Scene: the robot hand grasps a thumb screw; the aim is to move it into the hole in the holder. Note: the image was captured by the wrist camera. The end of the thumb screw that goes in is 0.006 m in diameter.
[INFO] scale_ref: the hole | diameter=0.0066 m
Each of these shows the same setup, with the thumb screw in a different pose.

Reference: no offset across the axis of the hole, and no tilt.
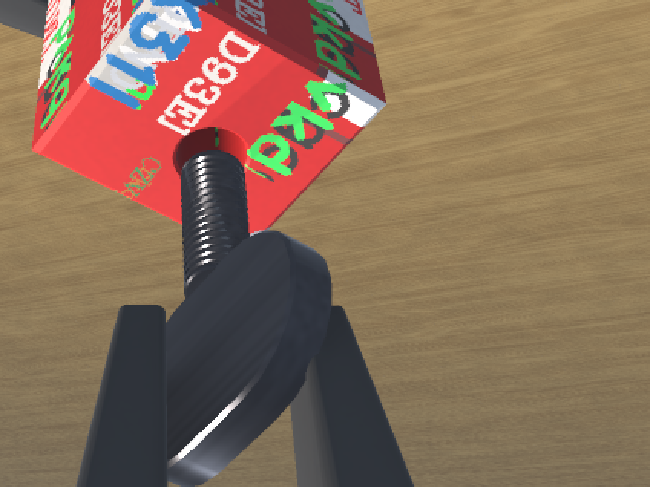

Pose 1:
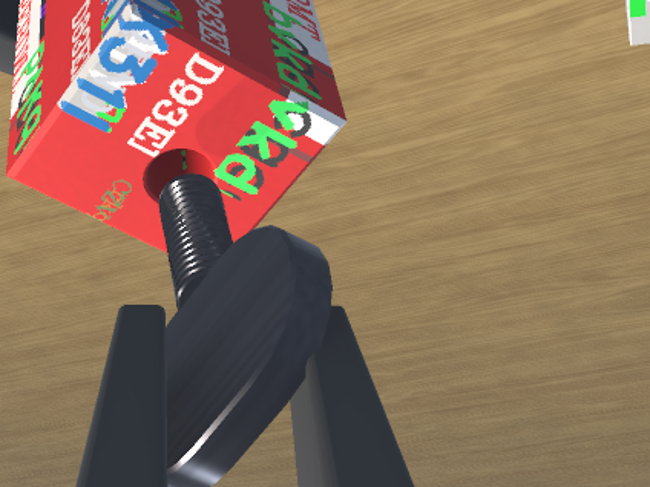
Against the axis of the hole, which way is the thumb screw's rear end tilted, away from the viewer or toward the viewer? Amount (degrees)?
toward, 4 degrees

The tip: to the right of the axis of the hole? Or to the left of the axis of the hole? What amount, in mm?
right, 1 mm

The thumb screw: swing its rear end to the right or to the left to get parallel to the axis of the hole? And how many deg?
left, 3 degrees

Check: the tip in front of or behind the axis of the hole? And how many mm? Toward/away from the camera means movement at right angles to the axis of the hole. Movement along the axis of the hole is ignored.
in front, 1 mm
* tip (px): [189, 198]

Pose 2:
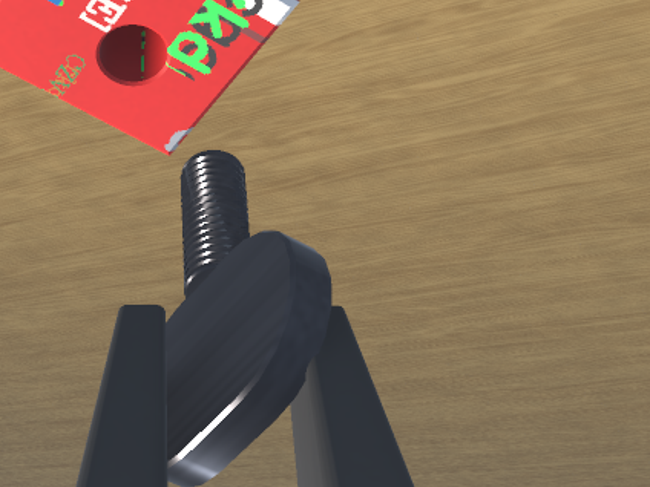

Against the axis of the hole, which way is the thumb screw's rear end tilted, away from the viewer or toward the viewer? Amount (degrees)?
0 degrees

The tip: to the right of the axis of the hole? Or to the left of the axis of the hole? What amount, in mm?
right, 7 mm

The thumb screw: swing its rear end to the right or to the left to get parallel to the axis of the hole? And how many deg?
left, 1 degree

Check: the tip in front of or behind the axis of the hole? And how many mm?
behind, 5 mm
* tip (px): [212, 173]

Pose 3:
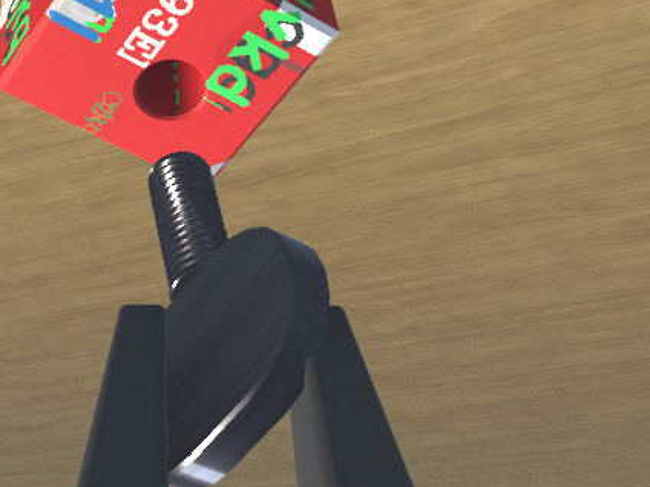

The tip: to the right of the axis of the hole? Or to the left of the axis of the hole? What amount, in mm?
0 mm

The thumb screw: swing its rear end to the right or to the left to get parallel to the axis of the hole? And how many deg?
left, 5 degrees

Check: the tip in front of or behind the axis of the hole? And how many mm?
behind, 3 mm
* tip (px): [179, 175]

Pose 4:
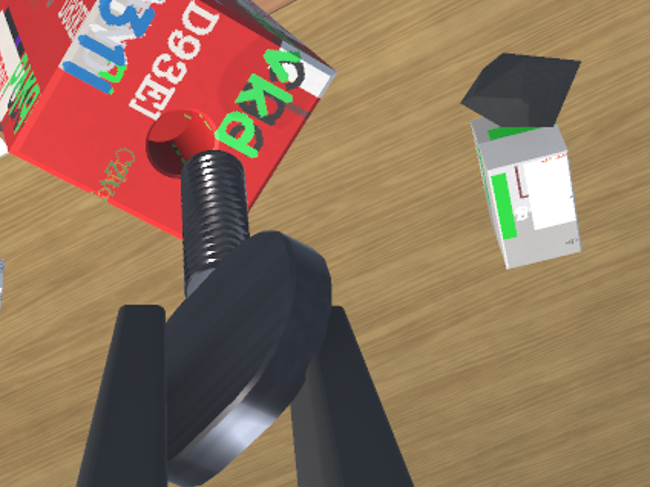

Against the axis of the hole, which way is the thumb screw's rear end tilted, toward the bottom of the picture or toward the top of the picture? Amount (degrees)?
down, 19 degrees

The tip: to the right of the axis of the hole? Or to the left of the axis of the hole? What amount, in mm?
right, 1 mm

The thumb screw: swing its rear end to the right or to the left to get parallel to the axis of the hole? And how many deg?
right, 10 degrees

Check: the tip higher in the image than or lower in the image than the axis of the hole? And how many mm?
0 mm
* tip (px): [212, 173]

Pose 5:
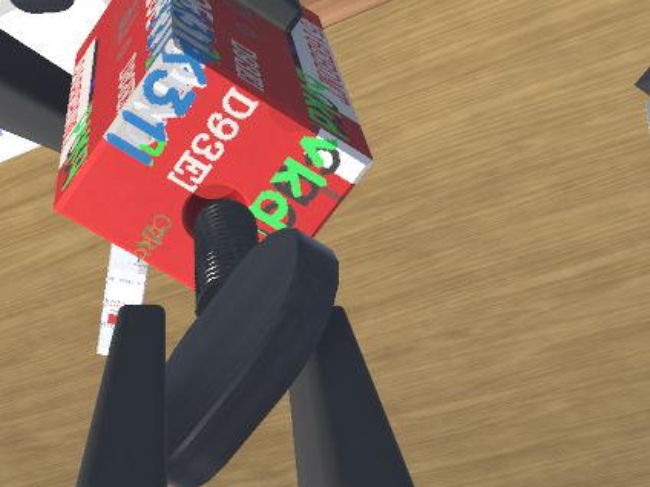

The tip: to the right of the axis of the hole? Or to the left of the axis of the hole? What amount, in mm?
right, 1 mm

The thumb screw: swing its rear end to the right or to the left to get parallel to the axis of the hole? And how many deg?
right, 2 degrees

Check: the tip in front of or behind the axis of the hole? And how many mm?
in front, 4 mm
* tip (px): [225, 226]

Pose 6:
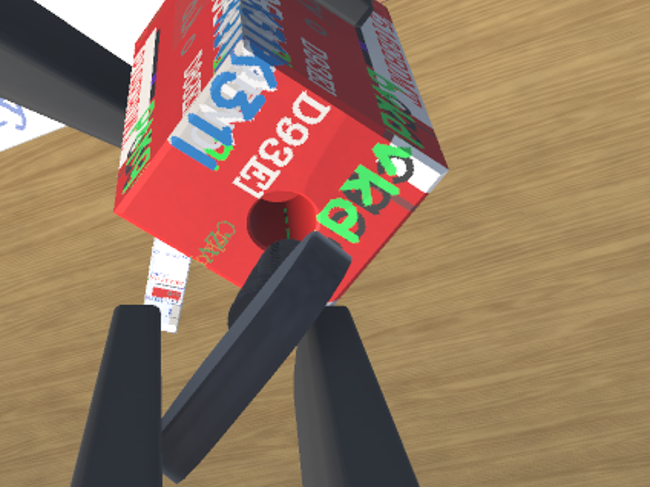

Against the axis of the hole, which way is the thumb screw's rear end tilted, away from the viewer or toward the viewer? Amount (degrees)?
toward, 13 degrees

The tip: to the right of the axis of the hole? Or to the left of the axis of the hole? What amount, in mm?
0 mm

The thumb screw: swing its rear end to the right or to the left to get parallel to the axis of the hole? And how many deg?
right, 11 degrees

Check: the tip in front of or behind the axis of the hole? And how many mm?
behind, 1 mm
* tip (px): [290, 267]
